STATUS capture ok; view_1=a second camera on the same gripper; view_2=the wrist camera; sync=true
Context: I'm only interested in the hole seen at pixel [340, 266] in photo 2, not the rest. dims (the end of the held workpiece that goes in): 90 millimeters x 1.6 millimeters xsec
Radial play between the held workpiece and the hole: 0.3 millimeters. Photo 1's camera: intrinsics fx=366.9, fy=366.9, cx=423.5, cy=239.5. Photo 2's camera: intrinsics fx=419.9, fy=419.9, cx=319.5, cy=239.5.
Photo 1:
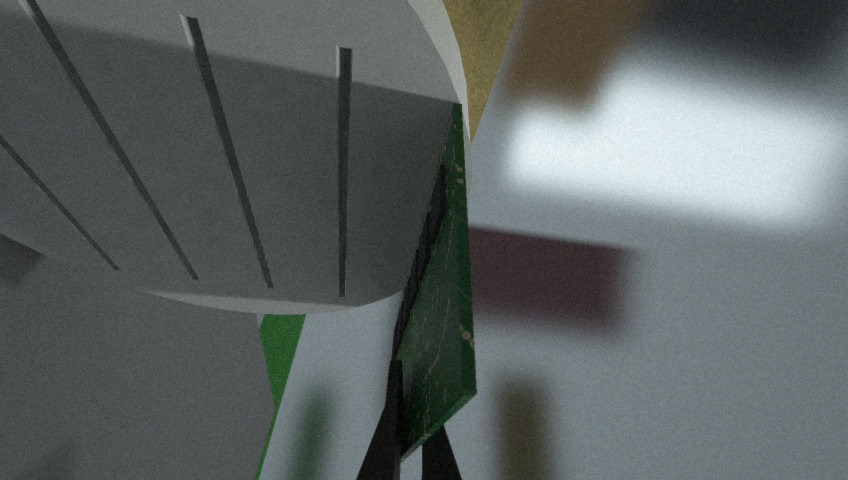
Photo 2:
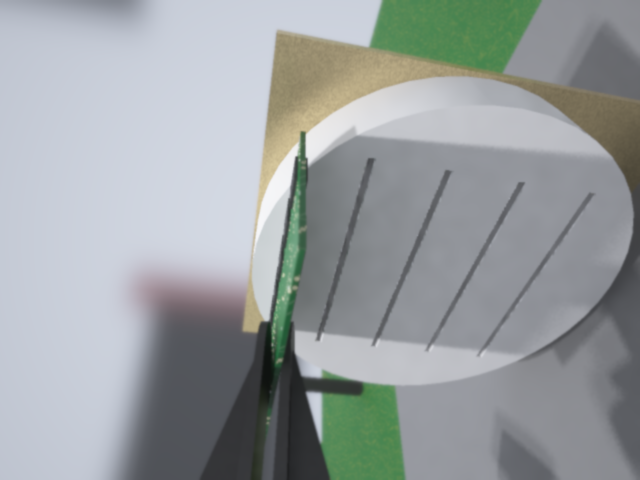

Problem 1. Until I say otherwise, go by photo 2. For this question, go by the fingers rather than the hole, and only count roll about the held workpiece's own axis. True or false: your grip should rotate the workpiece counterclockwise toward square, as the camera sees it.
True
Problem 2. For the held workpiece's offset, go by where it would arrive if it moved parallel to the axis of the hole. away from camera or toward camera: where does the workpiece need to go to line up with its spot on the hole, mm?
away from camera, 9.7 mm
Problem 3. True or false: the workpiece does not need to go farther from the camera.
False
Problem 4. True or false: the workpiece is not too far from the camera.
True
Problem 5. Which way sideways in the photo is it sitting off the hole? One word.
left
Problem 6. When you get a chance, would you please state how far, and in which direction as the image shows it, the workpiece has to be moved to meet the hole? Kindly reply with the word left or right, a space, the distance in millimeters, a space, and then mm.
right 20.5 mm
